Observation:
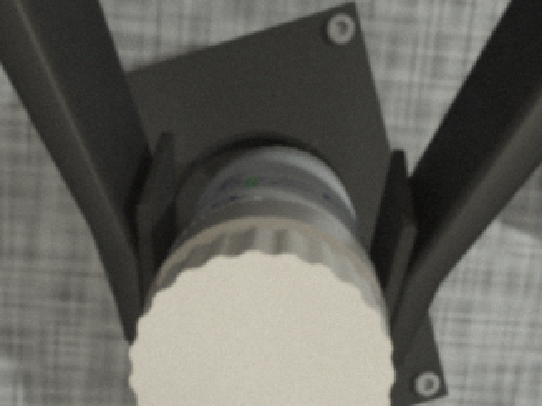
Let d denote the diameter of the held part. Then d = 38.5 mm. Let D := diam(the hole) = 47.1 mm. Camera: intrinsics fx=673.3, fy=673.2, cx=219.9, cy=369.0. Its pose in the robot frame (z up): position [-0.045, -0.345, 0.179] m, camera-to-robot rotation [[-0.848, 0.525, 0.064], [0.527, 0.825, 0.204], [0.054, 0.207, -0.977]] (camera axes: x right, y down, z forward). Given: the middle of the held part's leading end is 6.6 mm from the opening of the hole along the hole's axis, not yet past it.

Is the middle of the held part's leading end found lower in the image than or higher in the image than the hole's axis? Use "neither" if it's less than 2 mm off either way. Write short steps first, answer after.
Leading end at [273, 226], hole at [259, 231]
Gap along the axis ≈ 6.6 mm
Pushed straight in, it lands at [270, 226]
Its miss has a component of 5.6 px up in the image
Scale that way ≈ 3.96 px/mm
Offset = 5.6 / 3.96 = 1.4 mm
=> neither

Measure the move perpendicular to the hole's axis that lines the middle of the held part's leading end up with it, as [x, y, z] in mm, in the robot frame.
[3.1, -0.3, 0.0]

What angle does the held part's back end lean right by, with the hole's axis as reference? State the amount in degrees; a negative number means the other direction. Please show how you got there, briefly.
Leading end at [273, 226]
50 mm back along its center line: [267, 296]
If it were straight, that would be at [311, 226]
The difference has a component of 40.8 px left
At about 5.56 px/mm, that's 40.8 / 5.56 = 7.3 mm
Its back end leans asin(7.3 / 50) = 8° that way, so its leading end points right
=> -8

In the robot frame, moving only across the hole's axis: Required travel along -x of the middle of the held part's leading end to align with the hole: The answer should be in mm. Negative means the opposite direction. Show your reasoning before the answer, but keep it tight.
Move right ≈ -2.8 mm, along [-0.85, 0.53, 0.00]
Move down in the image ≈ 1.4 mm, along [0.53, 0.85, 0.00]
x: -2.8 × -0.85 + 1.4 × 0.53 = 3.1 mm
=> -3.1

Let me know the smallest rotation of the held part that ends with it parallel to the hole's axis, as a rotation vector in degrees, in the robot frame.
[8, -15, 0]

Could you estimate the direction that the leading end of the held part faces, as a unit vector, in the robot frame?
[-0.26, -0.14, -0.96]

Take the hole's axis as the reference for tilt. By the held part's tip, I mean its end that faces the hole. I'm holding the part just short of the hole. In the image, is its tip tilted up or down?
Up

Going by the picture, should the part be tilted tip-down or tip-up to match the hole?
tip-down
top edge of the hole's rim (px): [260, 136]
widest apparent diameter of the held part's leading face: 139 px
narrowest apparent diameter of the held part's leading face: 136 px
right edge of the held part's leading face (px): [343, 228]
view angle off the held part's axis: 14 degrees
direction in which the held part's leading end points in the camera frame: [0.10, -0.44, 0.89]
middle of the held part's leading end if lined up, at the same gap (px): [262, 232]
